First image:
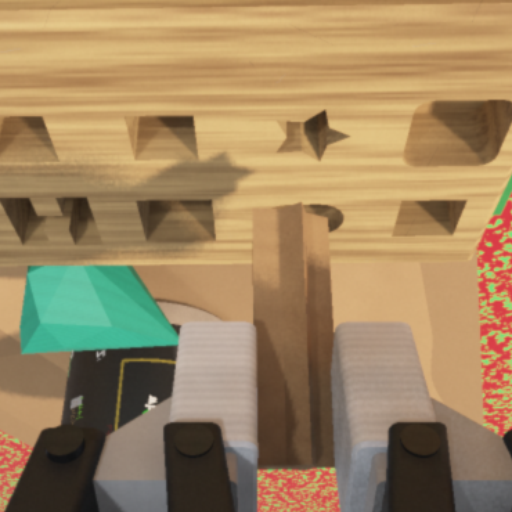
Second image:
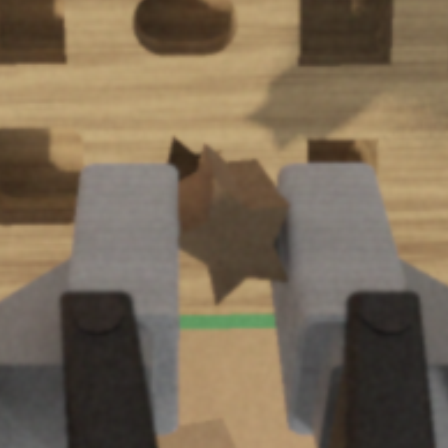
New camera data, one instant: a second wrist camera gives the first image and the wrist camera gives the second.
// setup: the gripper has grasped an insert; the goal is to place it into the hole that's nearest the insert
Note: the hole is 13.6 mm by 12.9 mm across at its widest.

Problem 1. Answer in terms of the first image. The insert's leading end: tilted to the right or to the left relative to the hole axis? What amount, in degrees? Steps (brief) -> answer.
Leading end at (286, 218)
30 mm back along its center line: (291, 403)
If it were straight, that would be at (292, 392)
The difference has a component of 2.1 px to the left
At about 6.88 px/mm, that's 2.1 / 6.88 = 0.3 mm
Its back end leans asin(0.3 / 30) = 1° that way, so its leading end points to the right
Answer: right, 1 degree
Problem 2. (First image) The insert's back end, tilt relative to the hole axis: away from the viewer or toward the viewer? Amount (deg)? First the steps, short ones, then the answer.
If it were straight, the insert would be seen about 55° from end-on
It's seen about 67° from end-on
Its back end leans 67 - 55 = 12° away from the viewer, so its leading end points toward the viewer
Answer: away, 12 degrees
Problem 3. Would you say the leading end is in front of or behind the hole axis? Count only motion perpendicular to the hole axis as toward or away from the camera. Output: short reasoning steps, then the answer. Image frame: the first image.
The first image: leading end at (286, 218), hole at (309, 136)
The second image: leading end at (218, 185), hole at (187, 174)
Let g be the gap along the axis, d the offset away from the first image's camera, and s the offset to the right in the first image
s ≈ -4.6 mm
In the first image it looks 12.9 mm out along the axis: 0.76 g + 0.65 d + 0.02 s = 12.9
In the second image it looks 1.9 mm out along the axis: 0.33 g - 0.94 d + 0.03 s = 1.9
Solving: g = 14.6 mm, d = 2.9 mm
Answer: behind
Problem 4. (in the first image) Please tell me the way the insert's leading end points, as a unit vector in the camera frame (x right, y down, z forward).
[-0.01, -0.93, 0.36]
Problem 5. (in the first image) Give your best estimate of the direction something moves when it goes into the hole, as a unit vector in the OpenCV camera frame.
[0.00, -0.85, 0.53]
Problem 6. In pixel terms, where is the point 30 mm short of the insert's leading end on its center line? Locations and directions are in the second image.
(230, 226)
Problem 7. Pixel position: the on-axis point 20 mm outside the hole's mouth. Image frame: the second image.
(189, 221)
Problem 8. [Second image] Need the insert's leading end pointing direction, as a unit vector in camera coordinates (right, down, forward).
[0.01, -0.03, 1.00]
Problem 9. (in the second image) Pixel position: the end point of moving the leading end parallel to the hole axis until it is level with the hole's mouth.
(213, 155)
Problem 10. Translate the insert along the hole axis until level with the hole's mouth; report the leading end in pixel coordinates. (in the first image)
(283, 149)
